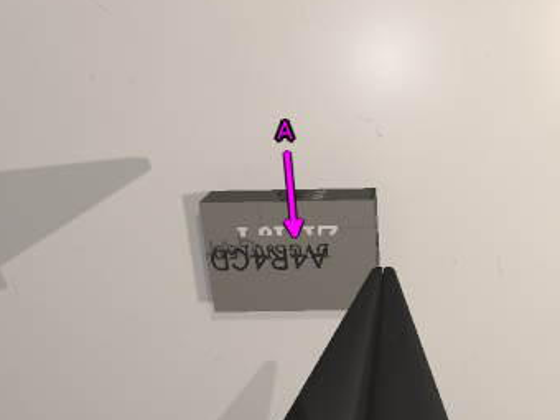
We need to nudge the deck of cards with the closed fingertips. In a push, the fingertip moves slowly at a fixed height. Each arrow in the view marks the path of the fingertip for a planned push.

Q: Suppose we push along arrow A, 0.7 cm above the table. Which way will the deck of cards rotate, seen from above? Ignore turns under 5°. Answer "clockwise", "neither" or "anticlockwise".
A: neither
